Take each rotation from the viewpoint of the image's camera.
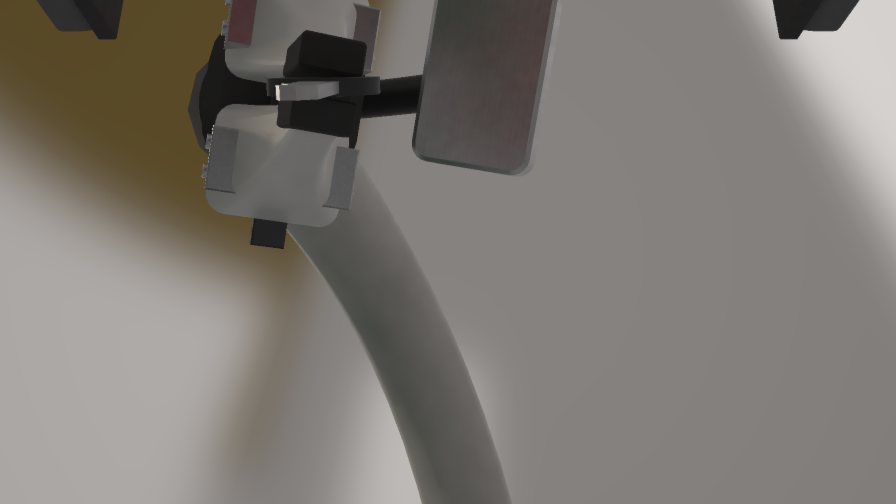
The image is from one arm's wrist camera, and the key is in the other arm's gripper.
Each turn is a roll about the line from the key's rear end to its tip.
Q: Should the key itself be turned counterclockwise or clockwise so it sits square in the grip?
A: clockwise
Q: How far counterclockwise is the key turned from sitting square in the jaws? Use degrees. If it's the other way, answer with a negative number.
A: 10.3
